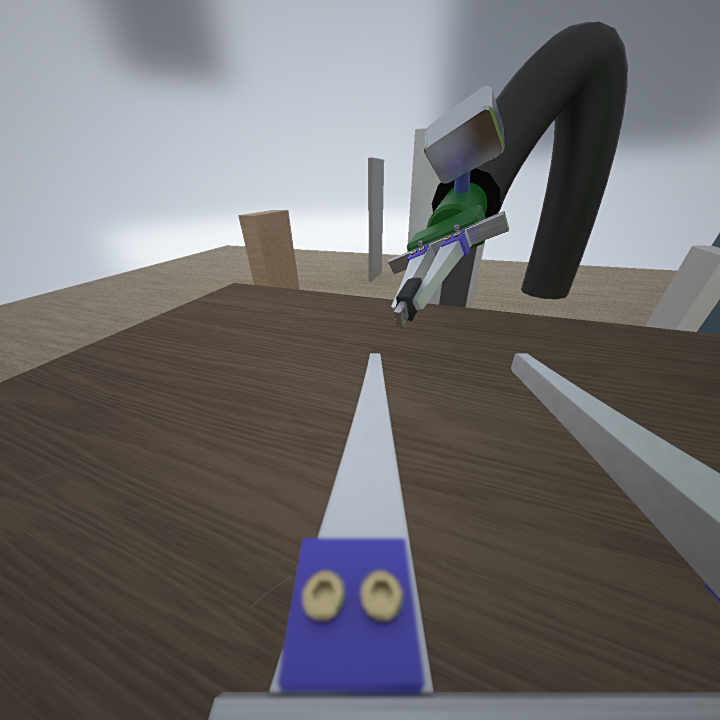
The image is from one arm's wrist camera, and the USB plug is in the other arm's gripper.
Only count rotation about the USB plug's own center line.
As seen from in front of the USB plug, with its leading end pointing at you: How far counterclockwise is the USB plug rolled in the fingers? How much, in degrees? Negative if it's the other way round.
-18.7

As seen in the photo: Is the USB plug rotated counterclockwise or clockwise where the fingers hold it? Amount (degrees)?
clockwise, 18.7 degrees

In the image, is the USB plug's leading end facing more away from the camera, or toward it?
toward

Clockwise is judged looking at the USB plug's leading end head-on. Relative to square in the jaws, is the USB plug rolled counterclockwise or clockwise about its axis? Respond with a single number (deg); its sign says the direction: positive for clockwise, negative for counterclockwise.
18.7
